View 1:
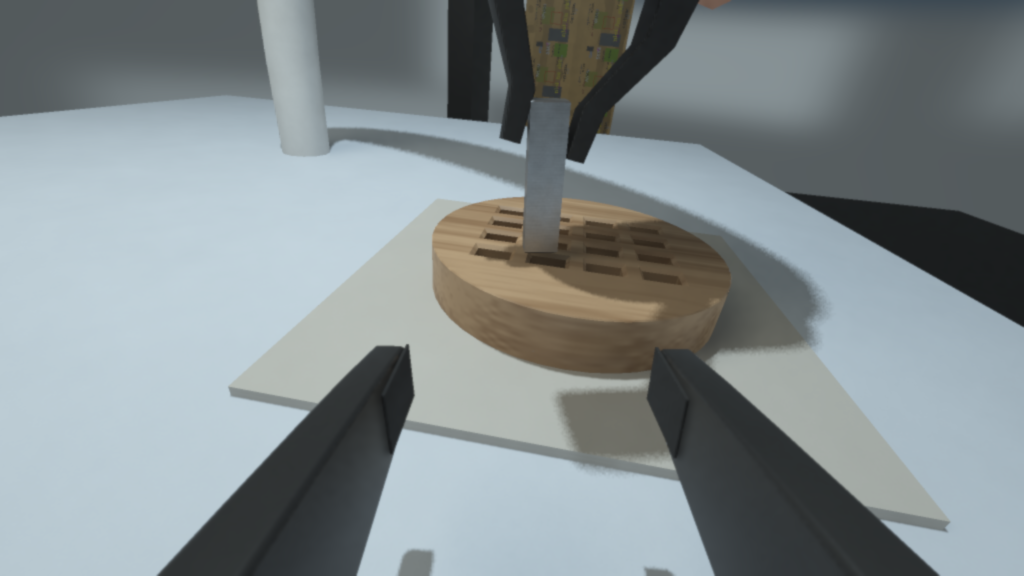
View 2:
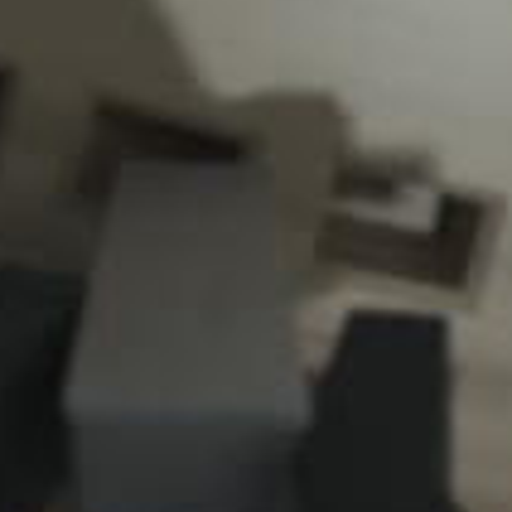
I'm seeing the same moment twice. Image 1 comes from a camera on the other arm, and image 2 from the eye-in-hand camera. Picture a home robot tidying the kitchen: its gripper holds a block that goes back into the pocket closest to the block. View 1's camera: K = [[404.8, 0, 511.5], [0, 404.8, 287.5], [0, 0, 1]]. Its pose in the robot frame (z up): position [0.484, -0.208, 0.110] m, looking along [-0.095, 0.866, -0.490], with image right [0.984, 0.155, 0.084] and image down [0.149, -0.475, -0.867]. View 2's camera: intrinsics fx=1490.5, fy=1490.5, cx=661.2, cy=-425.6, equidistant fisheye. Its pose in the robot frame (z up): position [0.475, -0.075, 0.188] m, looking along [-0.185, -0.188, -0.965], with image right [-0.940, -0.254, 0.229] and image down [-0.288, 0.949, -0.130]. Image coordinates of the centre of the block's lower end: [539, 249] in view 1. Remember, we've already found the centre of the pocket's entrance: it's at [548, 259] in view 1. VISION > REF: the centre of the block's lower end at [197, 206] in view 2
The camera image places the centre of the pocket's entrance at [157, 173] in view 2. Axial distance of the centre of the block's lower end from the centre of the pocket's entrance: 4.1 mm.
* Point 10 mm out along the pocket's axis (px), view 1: [551, 240]
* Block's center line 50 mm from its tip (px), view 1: [546, 141]
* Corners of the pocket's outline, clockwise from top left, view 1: [531, 252], [566, 256], [565, 266], [529, 261]
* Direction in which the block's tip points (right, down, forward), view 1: [-0.03, 0.86, 0.50]
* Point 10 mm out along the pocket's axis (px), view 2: [148, 198]
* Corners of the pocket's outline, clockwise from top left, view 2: [92, 102], [246, 146], [223, 241], [70, 198]
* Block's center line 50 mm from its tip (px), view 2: [191, 385]
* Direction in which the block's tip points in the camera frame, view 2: [-0.29, 0.13, 0.95]
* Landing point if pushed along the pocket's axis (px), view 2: [199, 195]
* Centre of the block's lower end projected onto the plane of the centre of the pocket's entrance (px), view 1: [538, 256]
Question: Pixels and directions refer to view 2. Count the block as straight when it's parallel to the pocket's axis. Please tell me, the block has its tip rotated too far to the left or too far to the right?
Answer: Too far to the left.
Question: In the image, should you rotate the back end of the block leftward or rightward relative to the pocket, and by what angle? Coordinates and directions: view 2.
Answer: Leftward, 3°
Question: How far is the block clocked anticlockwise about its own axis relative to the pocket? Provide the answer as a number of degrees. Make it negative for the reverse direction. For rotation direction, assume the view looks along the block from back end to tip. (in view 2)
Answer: 13
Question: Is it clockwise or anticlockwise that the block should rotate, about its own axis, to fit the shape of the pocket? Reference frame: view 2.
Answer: Clockwise
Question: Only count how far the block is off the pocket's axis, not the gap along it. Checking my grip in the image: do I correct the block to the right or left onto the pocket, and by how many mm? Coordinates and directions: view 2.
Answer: Left, 5.1 mm
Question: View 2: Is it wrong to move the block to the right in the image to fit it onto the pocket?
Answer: Yes
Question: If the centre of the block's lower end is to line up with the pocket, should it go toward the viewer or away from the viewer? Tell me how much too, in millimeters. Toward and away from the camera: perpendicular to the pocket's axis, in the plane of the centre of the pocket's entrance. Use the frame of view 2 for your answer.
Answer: Toward, 0.8 mm
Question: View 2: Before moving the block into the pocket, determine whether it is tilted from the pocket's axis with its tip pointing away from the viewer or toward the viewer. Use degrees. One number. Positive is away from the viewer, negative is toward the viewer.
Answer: 1
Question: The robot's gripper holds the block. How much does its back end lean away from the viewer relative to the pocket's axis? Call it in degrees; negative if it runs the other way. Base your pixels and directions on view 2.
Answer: -1
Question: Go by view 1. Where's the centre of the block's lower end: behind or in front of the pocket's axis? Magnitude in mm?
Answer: Behind, 1.3 mm
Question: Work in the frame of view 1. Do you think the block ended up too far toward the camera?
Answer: No
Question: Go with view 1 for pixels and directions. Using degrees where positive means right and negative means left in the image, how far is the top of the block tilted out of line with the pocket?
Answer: -3°
